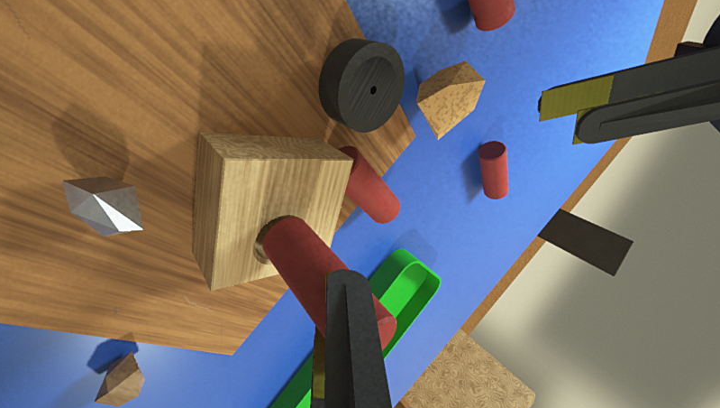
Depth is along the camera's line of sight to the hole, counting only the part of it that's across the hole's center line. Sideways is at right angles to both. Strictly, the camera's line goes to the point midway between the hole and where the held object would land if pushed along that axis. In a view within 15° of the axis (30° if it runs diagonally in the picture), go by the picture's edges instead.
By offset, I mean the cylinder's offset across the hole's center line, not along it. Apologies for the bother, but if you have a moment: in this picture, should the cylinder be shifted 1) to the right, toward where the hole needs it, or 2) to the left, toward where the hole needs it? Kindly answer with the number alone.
2
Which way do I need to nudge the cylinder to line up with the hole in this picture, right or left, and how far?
Left, 3 mm
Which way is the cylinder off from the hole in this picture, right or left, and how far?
Right, 3 mm
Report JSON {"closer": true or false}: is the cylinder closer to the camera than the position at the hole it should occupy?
{"closer": true}
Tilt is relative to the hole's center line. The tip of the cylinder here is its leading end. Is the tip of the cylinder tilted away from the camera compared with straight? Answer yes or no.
no
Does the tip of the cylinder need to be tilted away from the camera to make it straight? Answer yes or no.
yes
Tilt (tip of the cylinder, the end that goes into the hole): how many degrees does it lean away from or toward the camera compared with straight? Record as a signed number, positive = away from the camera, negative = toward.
-3.1°
